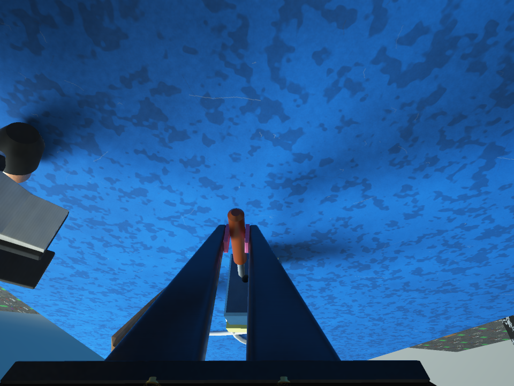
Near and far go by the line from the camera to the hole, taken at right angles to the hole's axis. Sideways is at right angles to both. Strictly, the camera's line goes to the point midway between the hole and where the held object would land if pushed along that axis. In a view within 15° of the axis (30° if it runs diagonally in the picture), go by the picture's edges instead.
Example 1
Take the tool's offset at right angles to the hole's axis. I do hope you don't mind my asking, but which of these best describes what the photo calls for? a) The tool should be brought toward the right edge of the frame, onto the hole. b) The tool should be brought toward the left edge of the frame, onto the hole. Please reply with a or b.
a
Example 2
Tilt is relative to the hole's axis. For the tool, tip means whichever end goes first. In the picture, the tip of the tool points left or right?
left
